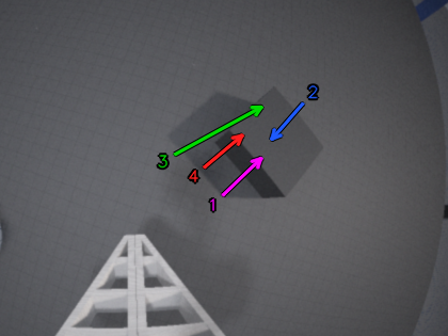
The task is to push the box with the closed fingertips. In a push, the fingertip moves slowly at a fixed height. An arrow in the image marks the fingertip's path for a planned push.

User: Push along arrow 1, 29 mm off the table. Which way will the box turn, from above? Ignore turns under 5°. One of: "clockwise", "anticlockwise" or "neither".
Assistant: neither
